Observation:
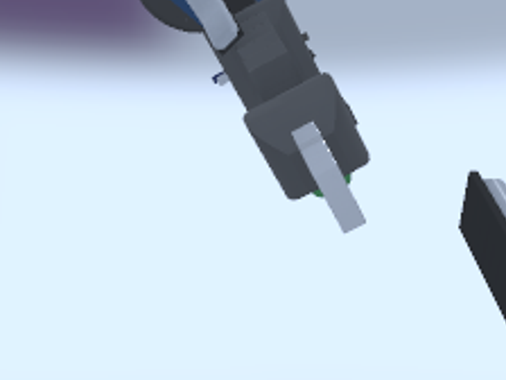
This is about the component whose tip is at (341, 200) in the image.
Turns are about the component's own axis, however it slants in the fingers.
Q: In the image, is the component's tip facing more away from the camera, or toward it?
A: toward

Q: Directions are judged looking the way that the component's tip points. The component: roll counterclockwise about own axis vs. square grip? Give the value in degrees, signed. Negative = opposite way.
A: 19
